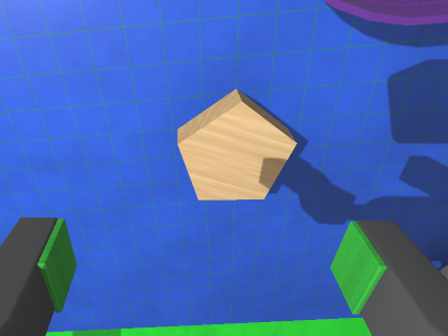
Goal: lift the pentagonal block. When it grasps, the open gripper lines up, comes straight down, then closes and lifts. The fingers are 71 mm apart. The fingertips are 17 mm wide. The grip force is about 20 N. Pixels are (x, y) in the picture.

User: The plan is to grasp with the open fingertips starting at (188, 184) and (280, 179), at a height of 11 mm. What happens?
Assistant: It's held firmly, and lifts cleanly.
